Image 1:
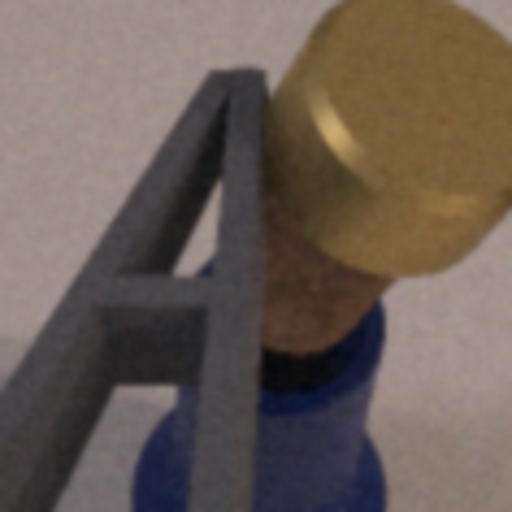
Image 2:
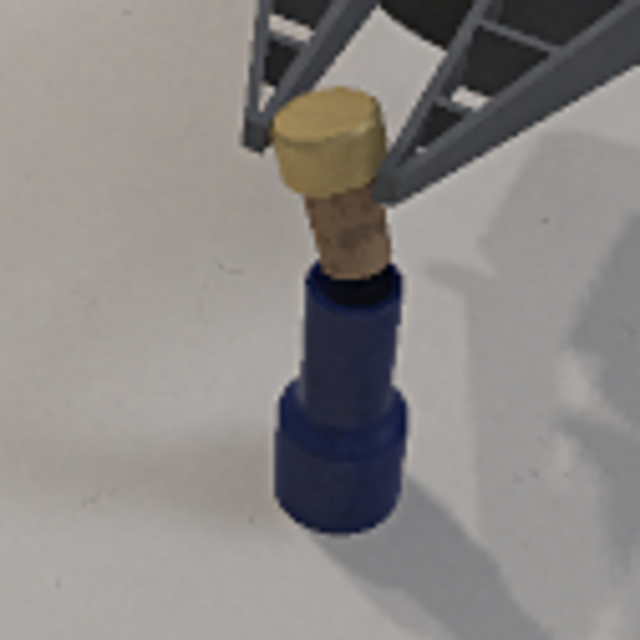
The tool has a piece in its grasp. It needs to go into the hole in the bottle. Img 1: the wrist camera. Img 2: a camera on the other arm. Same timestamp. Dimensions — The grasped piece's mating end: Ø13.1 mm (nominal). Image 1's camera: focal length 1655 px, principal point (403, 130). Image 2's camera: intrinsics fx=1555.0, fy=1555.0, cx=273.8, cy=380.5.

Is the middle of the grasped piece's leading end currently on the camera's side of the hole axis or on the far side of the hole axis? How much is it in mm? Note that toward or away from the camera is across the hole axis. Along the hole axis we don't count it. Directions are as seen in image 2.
camera's side, 0.3 mm
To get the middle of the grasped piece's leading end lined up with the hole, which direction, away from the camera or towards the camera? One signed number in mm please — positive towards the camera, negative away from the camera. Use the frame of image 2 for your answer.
-0.3
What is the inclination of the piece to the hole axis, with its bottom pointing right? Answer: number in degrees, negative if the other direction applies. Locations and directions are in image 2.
15
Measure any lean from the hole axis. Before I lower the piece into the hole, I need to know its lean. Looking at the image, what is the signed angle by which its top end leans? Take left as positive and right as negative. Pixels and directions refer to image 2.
15°
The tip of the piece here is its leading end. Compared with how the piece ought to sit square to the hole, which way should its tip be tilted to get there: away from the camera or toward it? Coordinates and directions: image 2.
Away from the camera
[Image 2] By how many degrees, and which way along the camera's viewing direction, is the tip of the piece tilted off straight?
7° toward the camera
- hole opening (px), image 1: (283, 319)
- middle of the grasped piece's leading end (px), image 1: (288, 282)
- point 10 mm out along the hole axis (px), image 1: (292, 255)
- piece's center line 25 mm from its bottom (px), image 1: (414, 118)
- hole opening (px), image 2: (355, 280)
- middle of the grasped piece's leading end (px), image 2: (357, 258)
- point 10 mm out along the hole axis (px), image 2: (359, 237)
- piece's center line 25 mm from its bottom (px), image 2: (328, 132)
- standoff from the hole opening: 5.4 mm
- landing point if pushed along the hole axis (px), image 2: (354, 281)
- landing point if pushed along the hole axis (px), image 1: (283, 316)
